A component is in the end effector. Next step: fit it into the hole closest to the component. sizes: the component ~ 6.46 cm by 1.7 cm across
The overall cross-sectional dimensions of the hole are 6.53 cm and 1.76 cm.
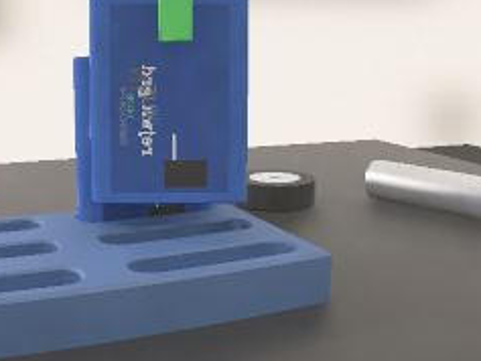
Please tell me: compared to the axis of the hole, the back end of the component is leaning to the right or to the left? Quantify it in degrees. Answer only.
Right, 1°

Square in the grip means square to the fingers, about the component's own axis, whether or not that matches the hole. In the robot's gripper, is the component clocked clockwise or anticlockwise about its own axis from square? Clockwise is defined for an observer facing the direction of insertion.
Clockwise

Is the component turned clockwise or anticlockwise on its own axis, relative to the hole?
Clockwise

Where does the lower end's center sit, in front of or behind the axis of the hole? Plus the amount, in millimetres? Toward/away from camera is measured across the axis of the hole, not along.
Hard to tell from this view: probably between 3.0 mm behind and 16.0 mm behind. I'd look again from closer, or from another side.

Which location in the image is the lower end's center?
[169, 200]

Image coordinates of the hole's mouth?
[176, 230]

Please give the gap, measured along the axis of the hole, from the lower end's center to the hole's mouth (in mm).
11.2 mm

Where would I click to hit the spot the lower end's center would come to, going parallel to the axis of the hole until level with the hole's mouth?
[169, 225]
